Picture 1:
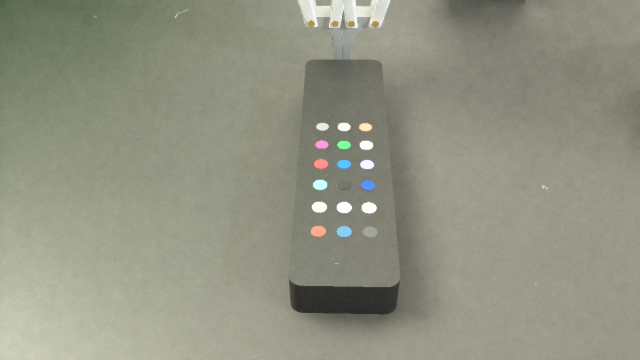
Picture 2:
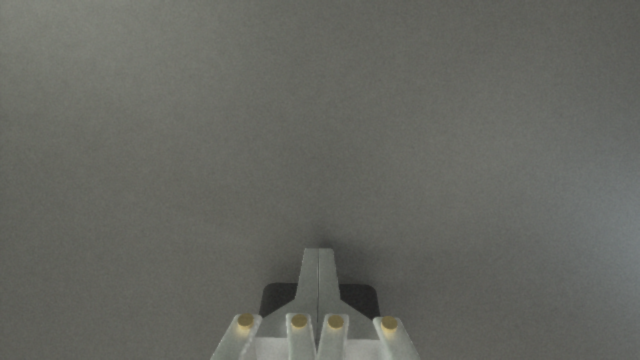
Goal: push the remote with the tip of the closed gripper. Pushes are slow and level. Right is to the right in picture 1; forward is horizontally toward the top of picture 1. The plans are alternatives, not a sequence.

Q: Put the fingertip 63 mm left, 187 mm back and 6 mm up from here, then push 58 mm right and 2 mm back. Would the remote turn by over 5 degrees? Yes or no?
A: Yes

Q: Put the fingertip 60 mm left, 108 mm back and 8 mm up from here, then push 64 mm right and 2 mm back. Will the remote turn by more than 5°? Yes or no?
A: No

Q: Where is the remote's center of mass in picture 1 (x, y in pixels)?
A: [343, 163]

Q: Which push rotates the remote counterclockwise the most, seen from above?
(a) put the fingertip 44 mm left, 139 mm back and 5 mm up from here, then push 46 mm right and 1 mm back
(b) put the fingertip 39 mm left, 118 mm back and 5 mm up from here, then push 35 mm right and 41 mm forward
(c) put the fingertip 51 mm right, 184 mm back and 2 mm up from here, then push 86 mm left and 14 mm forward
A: (a)

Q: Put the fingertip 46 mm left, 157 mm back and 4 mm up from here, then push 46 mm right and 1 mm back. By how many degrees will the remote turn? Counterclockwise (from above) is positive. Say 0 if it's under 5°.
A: 19

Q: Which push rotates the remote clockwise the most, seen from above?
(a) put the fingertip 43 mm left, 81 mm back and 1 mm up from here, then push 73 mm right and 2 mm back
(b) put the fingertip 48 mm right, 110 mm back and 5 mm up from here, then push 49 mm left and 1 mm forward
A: (a)
